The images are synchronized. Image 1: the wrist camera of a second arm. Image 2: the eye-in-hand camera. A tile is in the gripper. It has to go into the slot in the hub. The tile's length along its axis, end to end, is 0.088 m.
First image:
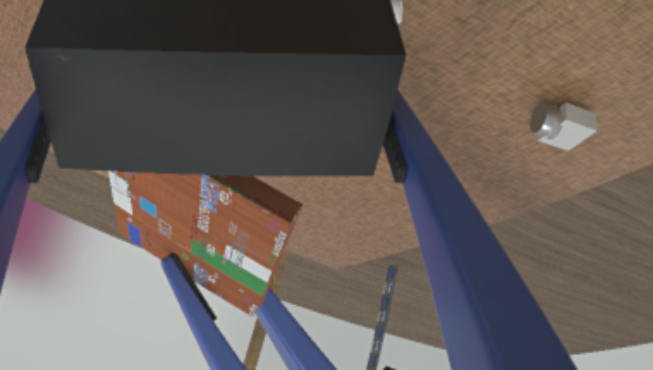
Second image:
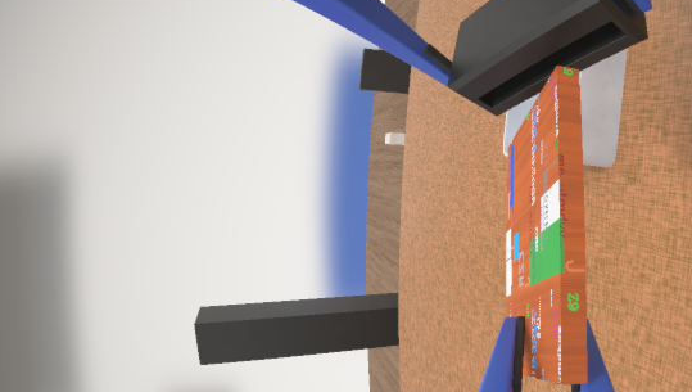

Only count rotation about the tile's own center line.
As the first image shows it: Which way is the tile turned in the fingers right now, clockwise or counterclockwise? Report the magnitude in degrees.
counterclockwise, 17°
